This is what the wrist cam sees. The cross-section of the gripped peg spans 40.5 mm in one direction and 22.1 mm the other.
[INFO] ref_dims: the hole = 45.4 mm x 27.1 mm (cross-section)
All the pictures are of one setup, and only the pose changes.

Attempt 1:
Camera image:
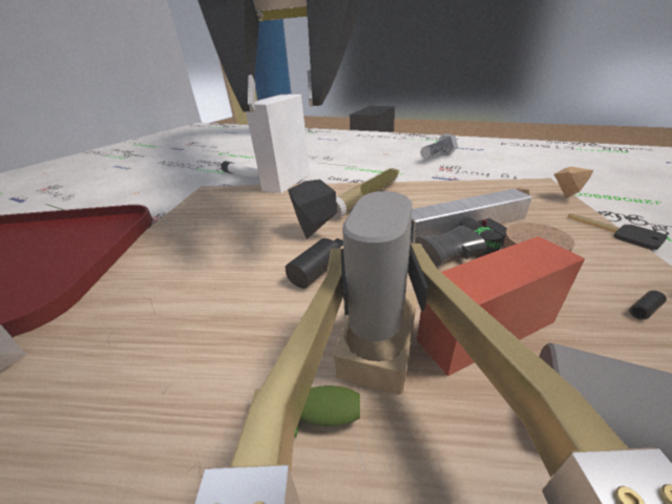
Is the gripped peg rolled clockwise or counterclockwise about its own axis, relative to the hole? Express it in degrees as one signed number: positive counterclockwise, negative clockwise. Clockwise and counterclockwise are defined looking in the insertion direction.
0.4

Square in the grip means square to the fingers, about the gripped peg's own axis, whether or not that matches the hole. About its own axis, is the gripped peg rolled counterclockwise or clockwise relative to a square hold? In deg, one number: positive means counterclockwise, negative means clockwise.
-18.9

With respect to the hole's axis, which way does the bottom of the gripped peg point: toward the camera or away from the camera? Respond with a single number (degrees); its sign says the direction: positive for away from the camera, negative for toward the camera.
-0.2

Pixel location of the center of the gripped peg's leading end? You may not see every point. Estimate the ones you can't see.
(378,308)

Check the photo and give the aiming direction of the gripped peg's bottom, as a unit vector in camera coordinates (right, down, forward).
[0.07, 0.83, 0.55]

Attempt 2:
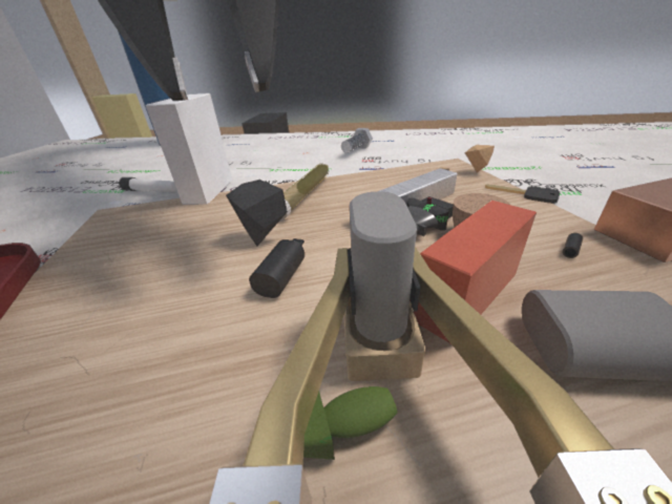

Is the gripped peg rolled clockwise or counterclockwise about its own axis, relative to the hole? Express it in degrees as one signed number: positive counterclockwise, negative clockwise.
0.0

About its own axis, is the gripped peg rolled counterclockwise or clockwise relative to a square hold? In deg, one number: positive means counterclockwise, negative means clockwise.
0.0

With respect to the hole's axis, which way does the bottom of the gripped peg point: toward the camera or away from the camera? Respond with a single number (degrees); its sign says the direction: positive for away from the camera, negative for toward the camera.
0.0

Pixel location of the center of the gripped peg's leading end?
(378,308)

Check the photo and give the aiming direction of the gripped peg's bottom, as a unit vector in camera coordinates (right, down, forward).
[0.06, 0.83, 0.55]

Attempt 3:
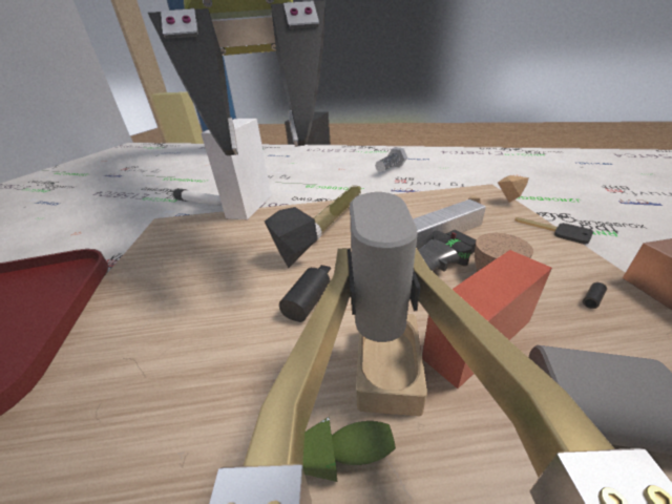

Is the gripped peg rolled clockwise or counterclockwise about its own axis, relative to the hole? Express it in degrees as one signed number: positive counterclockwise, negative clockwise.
7.3

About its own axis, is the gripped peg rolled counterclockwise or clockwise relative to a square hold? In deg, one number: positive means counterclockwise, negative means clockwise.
0.0

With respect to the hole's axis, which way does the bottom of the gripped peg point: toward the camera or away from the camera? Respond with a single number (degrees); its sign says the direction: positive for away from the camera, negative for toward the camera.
1.9

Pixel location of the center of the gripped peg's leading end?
(377,308)

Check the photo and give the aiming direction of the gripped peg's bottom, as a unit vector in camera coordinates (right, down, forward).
[0.05, 0.81, 0.58]

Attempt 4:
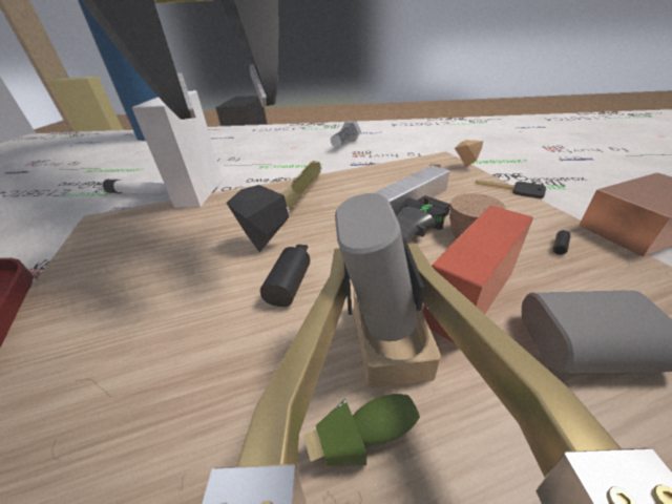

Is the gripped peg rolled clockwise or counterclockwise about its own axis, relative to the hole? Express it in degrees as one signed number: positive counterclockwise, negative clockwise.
-1.7

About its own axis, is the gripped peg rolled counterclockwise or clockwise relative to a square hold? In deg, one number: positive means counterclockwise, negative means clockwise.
2.1

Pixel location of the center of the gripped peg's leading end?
(387,306)

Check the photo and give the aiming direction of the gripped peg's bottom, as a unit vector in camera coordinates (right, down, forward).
[0.28, 0.77, 0.57]

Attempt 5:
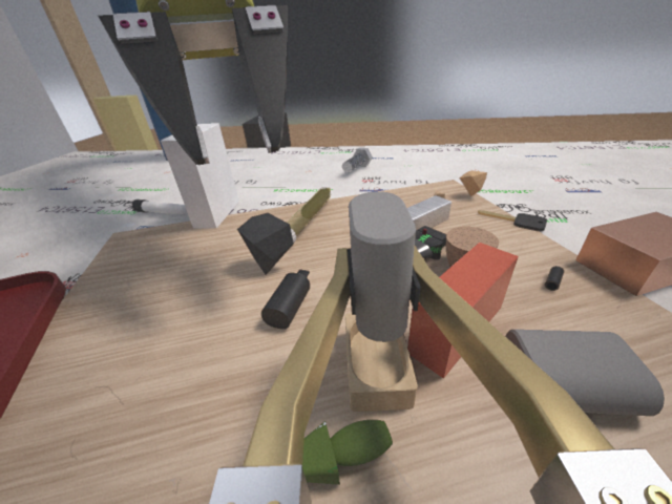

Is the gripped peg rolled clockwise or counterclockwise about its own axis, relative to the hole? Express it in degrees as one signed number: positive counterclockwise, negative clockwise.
0.0

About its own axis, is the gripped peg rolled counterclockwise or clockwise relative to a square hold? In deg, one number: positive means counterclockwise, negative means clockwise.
0.0

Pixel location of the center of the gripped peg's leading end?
(378,308)

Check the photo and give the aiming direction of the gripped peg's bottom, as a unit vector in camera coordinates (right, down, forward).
[0.07, 0.83, 0.56]

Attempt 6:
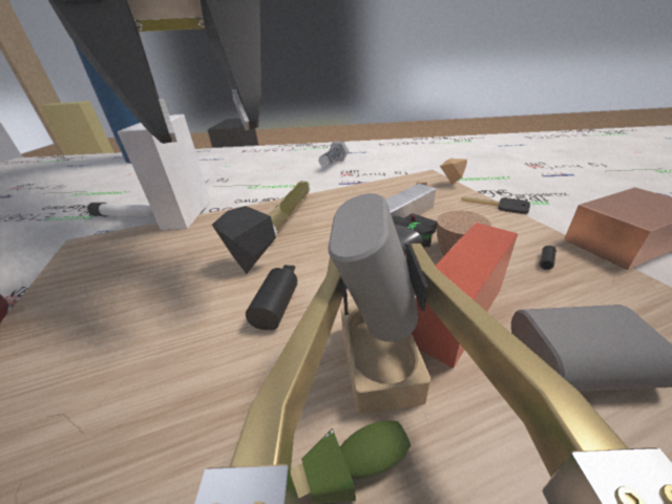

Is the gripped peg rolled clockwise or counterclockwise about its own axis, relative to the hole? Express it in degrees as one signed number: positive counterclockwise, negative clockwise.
-14.1

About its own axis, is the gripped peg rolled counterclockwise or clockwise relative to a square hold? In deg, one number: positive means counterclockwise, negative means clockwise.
-7.5

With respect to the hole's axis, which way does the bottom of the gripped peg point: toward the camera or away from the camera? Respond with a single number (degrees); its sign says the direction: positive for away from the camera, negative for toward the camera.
8.1

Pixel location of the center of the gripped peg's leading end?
(392,304)

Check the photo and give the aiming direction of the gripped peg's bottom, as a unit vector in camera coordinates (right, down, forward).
[0.37, 0.72, 0.58]

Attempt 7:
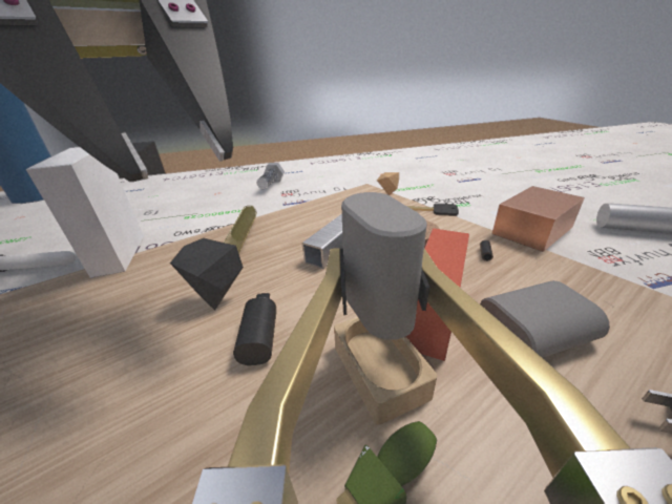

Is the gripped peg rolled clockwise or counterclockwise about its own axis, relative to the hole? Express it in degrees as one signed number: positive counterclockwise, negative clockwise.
0.0

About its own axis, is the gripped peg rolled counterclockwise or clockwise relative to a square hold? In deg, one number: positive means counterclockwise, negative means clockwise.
22.0

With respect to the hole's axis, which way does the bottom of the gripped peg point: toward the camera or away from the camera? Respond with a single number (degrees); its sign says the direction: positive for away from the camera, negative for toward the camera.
-0.1

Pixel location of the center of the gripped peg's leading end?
(377,309)

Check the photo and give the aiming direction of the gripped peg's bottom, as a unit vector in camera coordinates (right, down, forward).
[0.05, 0.85, 0.52]

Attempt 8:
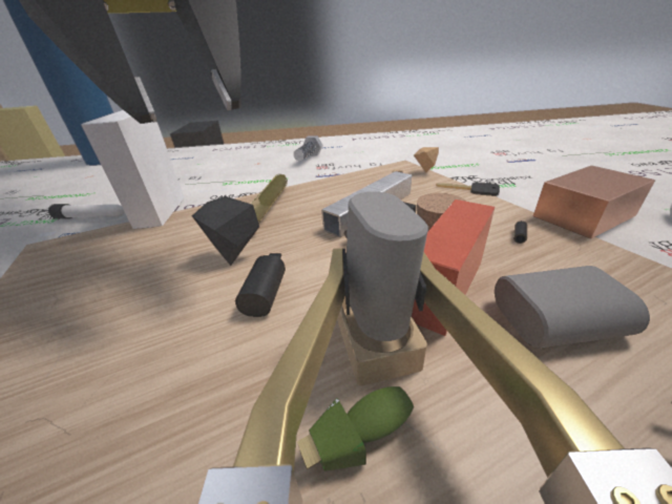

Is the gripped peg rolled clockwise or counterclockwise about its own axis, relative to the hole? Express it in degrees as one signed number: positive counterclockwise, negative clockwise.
2.3

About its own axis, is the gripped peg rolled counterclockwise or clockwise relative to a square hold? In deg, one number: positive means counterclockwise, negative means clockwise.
14.0

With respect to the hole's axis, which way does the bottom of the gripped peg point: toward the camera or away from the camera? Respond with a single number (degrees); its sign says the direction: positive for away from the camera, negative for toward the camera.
-1.3

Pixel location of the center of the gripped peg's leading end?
(375,308)

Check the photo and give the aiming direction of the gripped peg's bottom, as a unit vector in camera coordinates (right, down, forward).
[-0.01, 0.84, 0.54]
